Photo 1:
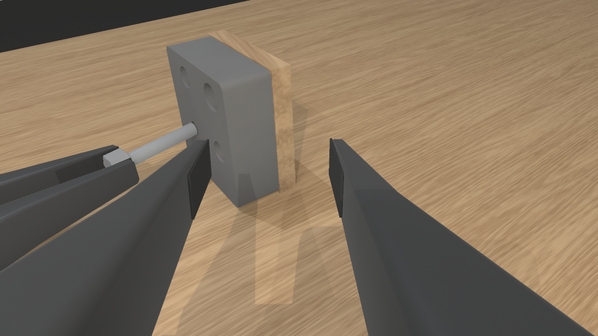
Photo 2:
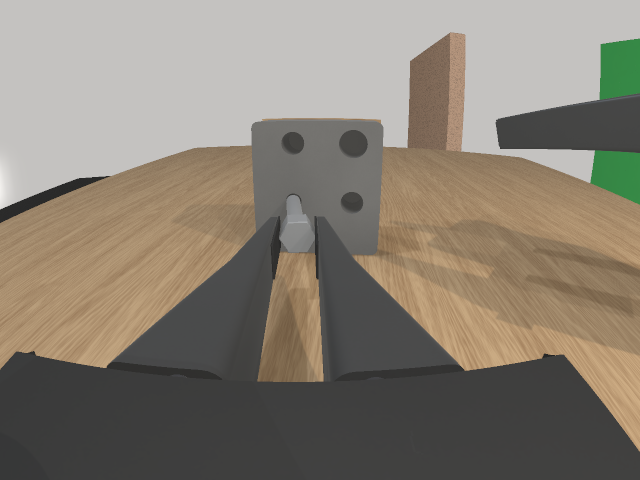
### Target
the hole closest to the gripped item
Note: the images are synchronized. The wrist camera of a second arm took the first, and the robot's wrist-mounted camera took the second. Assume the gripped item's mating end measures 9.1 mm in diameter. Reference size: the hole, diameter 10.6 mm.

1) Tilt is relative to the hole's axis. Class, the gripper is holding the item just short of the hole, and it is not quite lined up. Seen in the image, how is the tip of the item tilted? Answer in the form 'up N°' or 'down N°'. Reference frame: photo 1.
up 7°

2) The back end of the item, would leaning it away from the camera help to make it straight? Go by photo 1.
Yes

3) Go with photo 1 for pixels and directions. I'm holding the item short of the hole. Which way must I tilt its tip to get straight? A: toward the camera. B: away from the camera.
A

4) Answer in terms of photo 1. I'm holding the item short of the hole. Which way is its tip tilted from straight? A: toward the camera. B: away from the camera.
B
